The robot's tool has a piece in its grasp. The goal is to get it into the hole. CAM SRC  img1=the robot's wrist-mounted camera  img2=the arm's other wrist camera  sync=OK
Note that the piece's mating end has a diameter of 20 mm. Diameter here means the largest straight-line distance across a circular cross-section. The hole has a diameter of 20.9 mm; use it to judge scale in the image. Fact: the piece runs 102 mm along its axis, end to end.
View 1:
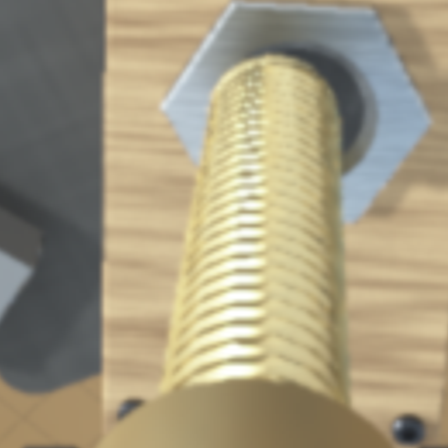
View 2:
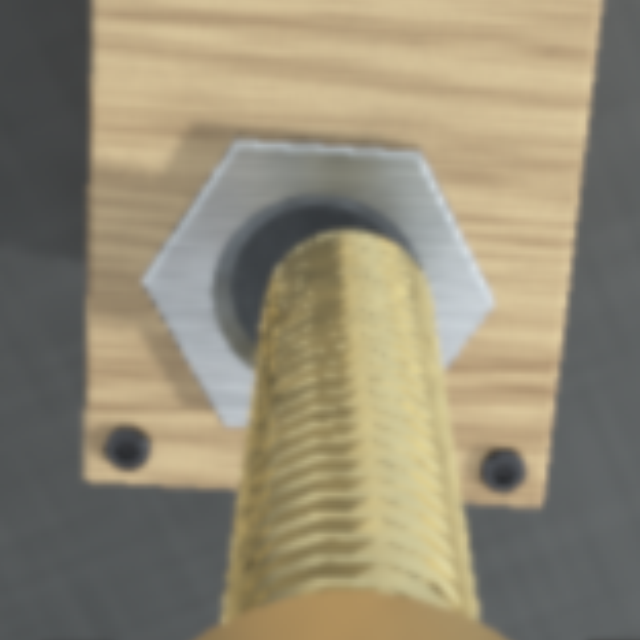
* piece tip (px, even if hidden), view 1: (273, 113)
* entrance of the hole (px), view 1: (296, 116)
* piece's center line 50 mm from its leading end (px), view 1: (261, 299)
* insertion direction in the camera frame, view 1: [0.03, -0.33, 0.94]
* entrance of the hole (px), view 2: (318, 295)
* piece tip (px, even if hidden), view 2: (348, 307)
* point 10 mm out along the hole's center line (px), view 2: (317, 328)
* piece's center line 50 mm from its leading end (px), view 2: (349, 522)
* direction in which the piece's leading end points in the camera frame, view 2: [-0.01, -0.31, 0.95]
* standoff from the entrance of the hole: 0.11 cm
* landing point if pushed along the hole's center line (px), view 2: (348, 304)
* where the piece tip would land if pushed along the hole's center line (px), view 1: (273, 110)

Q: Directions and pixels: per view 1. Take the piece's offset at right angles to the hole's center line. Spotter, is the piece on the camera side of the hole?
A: Yes

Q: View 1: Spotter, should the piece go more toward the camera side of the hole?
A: No

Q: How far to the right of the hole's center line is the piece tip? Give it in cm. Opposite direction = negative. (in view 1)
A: -0.35

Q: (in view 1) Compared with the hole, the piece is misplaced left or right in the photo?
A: Left
